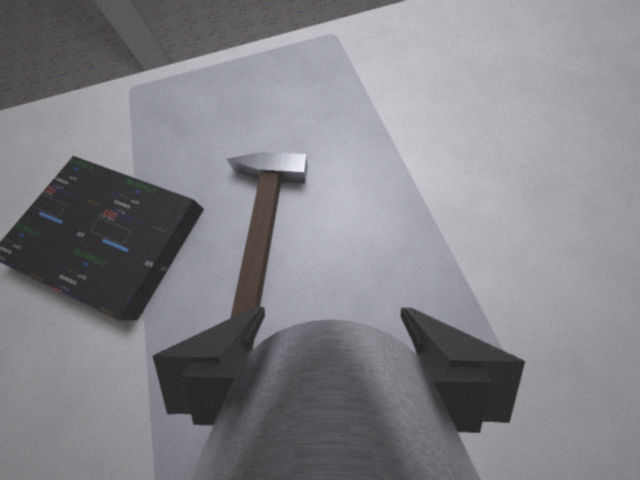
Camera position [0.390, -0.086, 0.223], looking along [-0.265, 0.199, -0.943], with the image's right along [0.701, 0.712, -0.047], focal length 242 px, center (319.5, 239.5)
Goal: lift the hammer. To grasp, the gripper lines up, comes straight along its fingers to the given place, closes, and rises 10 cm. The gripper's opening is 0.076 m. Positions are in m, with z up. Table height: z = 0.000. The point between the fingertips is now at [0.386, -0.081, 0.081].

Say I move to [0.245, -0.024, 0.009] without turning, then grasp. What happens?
It's held firmly, and lifts cleanly.
